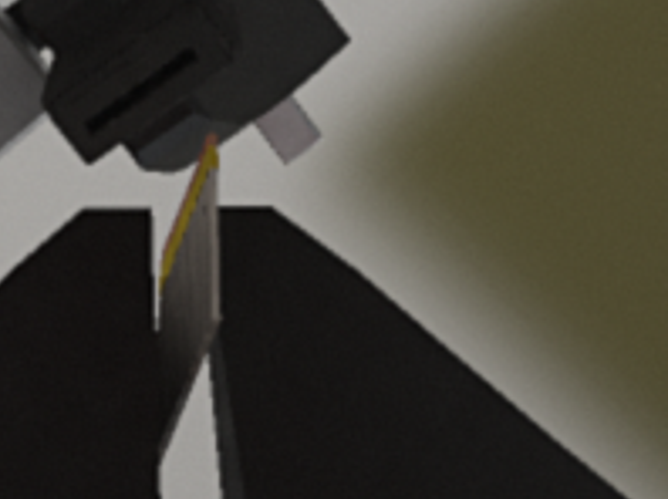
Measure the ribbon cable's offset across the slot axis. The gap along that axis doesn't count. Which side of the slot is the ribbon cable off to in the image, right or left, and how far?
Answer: Right, 5.0 mm

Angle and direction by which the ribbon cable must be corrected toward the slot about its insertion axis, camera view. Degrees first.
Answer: 32° clockwise

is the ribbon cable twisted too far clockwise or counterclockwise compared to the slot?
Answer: counterclockwise

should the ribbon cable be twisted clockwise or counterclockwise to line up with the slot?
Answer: clockwise

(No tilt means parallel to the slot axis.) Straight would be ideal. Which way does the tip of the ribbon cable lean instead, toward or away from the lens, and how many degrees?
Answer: Away from the lens, 3°

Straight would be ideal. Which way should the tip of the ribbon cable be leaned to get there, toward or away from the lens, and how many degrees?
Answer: Toward the lens, 3°

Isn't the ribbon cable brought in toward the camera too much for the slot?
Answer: No

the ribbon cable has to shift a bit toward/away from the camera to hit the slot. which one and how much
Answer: toward, 8.3 mm

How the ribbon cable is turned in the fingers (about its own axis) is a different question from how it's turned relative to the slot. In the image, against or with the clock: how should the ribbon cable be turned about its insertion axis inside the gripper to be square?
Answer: against the clock

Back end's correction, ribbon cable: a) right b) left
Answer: a
